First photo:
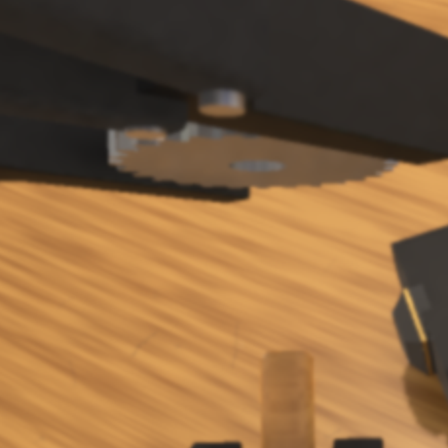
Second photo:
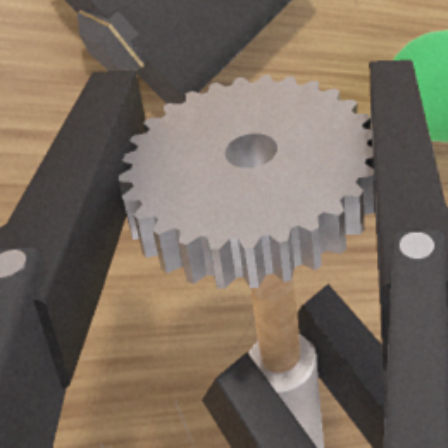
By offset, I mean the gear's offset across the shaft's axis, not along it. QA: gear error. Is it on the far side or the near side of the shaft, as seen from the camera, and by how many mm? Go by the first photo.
Near side, 3 mm
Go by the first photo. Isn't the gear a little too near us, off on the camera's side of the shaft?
Yes
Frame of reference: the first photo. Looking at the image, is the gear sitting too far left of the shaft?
Yes
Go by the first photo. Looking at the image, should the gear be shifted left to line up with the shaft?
No
